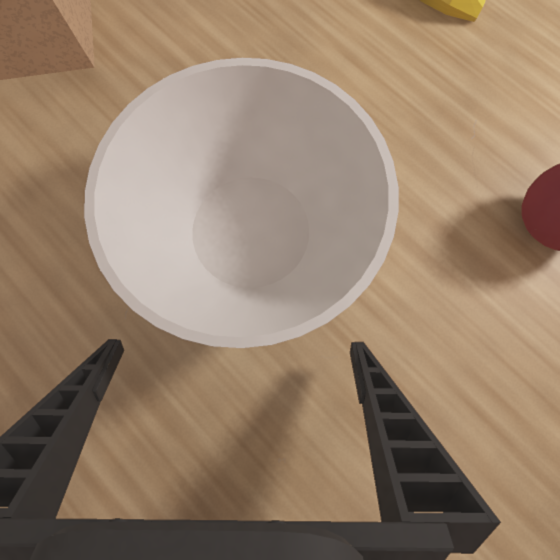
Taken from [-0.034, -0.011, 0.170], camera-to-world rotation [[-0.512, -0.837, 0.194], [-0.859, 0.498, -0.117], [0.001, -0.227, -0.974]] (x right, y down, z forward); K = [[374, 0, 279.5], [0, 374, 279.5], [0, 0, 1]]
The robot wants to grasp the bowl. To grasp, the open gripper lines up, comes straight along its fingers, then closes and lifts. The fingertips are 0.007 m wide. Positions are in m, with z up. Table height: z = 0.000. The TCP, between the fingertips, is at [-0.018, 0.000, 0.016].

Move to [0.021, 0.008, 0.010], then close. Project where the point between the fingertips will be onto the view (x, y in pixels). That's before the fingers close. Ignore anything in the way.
[178, 278]

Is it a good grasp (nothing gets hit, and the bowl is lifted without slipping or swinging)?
No.

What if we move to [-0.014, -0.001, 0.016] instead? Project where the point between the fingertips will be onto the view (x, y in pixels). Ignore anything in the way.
[233, 335]

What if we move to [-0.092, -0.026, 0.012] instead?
[390, 479]
